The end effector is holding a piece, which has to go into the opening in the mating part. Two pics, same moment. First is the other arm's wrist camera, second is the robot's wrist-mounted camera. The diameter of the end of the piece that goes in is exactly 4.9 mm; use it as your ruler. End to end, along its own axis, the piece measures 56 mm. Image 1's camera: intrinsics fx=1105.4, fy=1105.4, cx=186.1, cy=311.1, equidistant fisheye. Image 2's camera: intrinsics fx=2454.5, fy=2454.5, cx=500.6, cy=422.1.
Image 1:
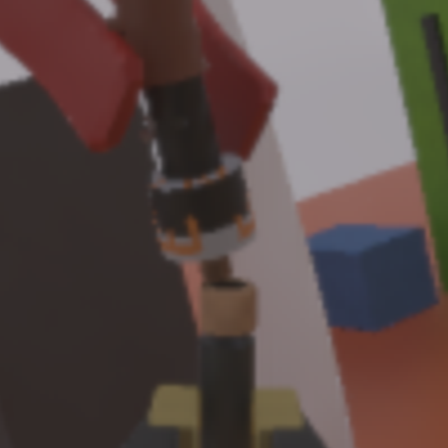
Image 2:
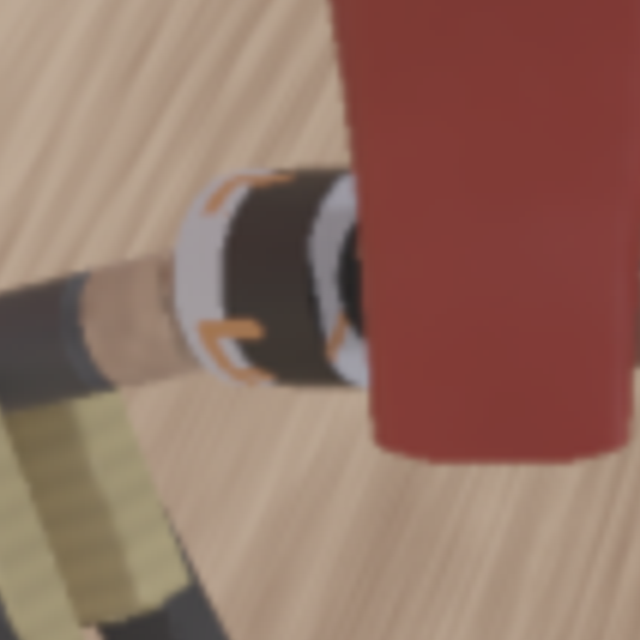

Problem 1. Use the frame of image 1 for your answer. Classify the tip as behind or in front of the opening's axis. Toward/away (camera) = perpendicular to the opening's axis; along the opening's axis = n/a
Behind
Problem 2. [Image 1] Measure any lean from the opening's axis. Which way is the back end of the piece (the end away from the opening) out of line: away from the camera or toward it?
Toward it
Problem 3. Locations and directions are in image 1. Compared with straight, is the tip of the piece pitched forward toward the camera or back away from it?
The tip is pitched back away from the camera.
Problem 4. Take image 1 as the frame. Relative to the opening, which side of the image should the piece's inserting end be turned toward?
Left
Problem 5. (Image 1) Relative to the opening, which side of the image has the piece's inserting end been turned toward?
Right
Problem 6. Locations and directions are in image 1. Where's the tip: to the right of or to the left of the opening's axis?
Left
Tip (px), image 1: [217, 275]
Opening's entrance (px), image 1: [227, 284]
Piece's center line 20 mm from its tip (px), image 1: [189, 153]
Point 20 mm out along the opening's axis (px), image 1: [229, 154]
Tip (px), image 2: [187, 278]
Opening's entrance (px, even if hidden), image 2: [198, 307]
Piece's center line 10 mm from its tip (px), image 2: [296, 278]
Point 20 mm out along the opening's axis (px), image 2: [448, 249]
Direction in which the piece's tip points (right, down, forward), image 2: [-0.81, -0.03, 0.59]
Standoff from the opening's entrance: 0.08 cm
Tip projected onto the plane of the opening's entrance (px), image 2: [178, 280]
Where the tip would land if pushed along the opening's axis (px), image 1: [217, 280]
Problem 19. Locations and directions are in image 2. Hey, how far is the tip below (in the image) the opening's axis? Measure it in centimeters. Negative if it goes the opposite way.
-0.21
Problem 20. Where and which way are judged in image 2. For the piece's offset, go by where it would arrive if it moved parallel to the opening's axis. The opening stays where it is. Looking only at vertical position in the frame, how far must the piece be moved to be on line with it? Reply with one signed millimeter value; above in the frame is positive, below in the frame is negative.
-2.1 mm
